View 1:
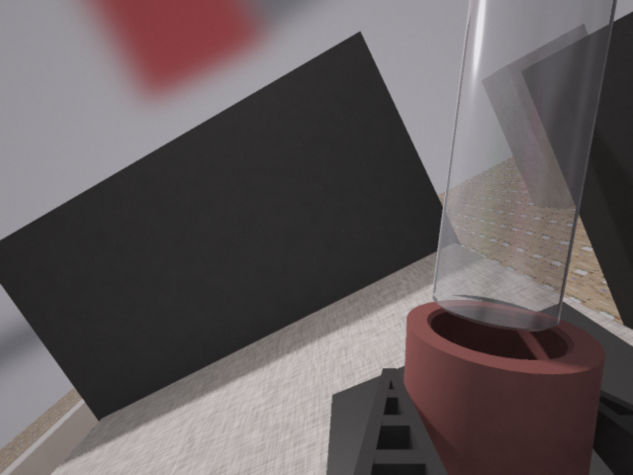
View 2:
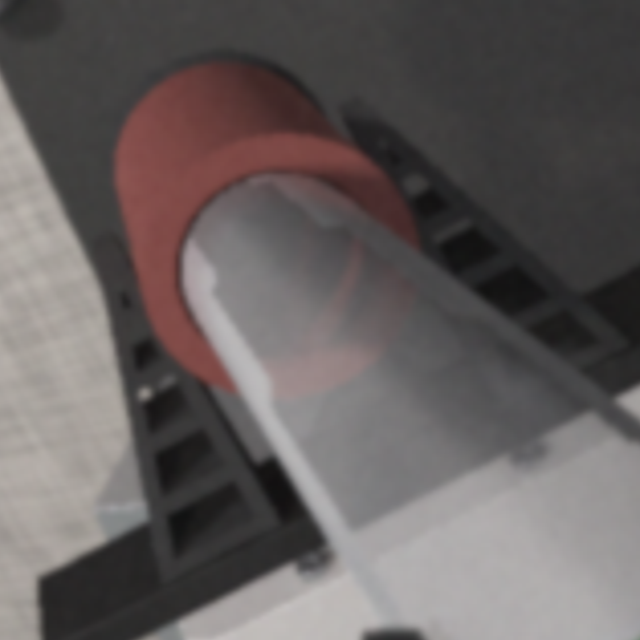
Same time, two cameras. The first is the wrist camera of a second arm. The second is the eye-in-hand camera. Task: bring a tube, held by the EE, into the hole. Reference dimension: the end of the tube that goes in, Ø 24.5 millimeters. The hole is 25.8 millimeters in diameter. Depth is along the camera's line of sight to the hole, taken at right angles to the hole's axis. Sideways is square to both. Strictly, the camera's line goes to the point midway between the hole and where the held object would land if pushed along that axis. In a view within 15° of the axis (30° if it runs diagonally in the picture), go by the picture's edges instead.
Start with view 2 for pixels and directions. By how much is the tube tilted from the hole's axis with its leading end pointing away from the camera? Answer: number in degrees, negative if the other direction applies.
1

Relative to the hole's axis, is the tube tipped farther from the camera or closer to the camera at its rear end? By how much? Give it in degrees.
Closer, 1 degree

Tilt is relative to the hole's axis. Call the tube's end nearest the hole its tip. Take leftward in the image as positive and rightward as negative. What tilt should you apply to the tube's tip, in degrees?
-4°

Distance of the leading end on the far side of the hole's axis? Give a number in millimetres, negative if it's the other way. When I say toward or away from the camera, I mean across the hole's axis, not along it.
-1.9

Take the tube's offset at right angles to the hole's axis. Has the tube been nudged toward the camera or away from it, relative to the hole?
Toward it
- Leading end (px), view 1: (490, 310)
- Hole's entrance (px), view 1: (494, 327)
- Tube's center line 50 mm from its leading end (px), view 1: (526, 69)
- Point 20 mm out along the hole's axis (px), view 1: (501, 235)
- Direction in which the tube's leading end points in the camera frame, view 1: [-0.08, 0.99, 0.13]
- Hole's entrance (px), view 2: (280, 269)
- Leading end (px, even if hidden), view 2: (276, 265)
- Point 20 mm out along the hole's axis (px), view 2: (310, 322)
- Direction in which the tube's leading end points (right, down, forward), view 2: [-0.05, -0.15, 0.99]
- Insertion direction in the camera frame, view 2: [0.01, -0.20, 0.98]
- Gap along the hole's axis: 3.1 mm
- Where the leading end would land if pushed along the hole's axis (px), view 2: (272, 257)
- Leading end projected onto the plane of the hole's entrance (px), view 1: (488, 324)

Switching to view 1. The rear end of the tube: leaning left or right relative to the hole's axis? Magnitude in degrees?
Right, 3 degrees

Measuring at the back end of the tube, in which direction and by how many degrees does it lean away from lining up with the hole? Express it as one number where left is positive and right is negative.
-3°
